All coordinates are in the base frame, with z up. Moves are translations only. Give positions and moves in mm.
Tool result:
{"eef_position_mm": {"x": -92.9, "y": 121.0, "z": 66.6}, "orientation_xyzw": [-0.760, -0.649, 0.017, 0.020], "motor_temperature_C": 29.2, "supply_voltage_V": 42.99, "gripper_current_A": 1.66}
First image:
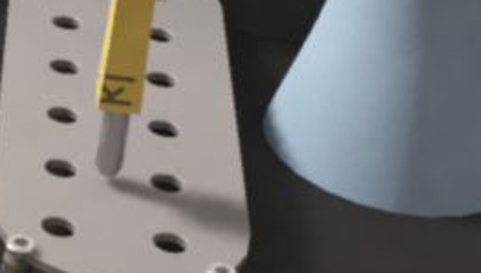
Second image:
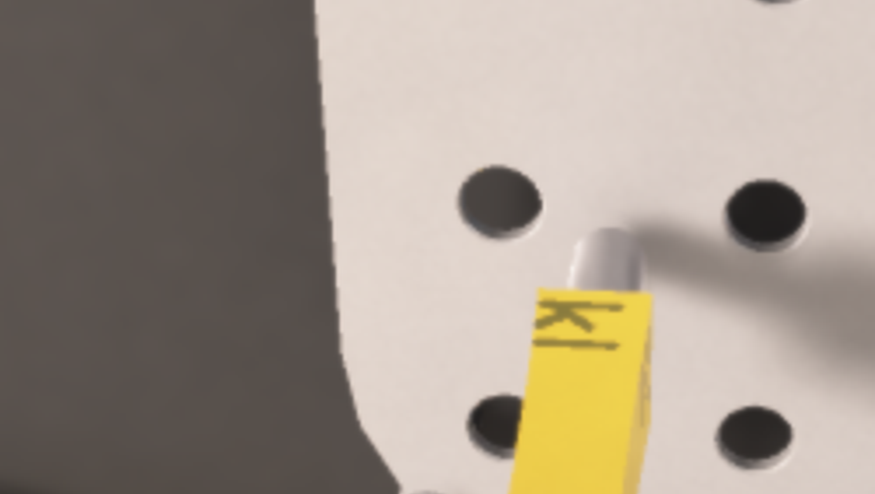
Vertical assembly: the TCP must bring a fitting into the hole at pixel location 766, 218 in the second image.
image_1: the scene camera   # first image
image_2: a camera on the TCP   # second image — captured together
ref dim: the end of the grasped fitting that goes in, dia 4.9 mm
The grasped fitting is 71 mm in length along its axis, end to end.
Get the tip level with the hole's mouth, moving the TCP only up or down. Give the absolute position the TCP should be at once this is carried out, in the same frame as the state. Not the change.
{"x": -92.9, "y": 121.0, "z": 64.8}
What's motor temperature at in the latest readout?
29.2 C
